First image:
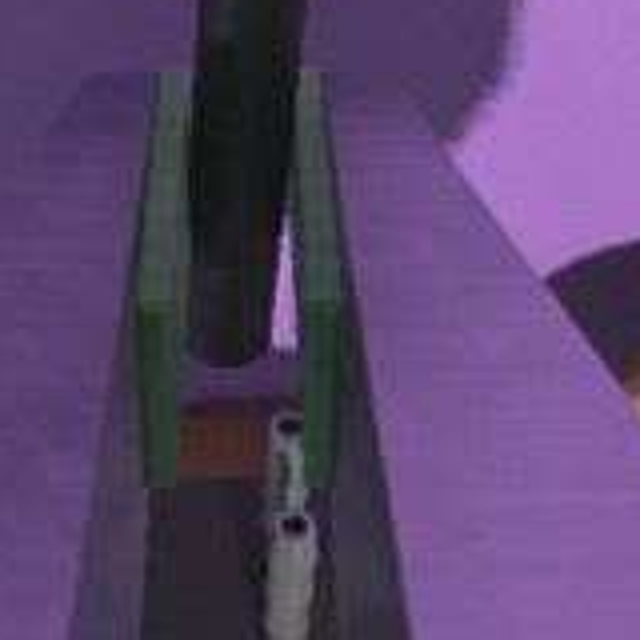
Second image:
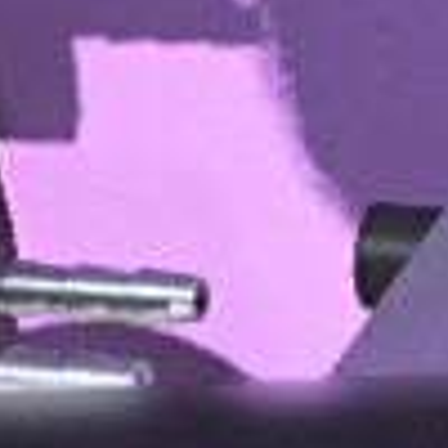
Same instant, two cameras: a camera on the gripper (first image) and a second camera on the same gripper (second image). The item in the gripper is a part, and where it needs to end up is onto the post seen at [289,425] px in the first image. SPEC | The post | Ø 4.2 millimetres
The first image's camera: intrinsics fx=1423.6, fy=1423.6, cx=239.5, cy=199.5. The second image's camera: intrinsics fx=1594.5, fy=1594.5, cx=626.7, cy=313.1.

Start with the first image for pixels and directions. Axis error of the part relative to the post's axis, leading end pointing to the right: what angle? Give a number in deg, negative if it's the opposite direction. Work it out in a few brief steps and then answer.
Leading end at [226, 336]
30 mm back along its center line: [251, 19]
If it were straight, that would be at [235, 15]
The difference has a component of 15.6 px to the right
At about 15.23 px/mm, that's 15.6 / 15.23 = 1.0 mm
Its back end leans asin(1.0 / 30) = 2° that way, so its leading end points to the left
=> -2
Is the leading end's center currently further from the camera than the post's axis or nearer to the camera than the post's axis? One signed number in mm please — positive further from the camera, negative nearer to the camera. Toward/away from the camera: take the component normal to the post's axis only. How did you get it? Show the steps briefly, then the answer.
The first image: leading end at [226, 336], post at [289, 425]
The second image: leading end at [368, 256], post at [201, 299]
Let g be the gap along the axis, d the offset away from the first image's camera, and s the offset to the right in the first image
s ≈ -5.6 mm
In the first image it looks 6.5 mm out along the axis: 0.66 g + 0.75 d + 0.03 s = 6.5
In the second image it looks 10.3 mm out along the axis: 0.93 g + 0.33 d + 0.19 s = 10.3
Solving: g = 13.2 mm, d = -2.7 mm
=> -2.7
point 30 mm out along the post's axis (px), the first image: [309, 153]
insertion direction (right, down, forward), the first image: [-0.03, 0.77, 0.64]
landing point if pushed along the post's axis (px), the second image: [173, 244]
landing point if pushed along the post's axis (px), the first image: [223, 446]
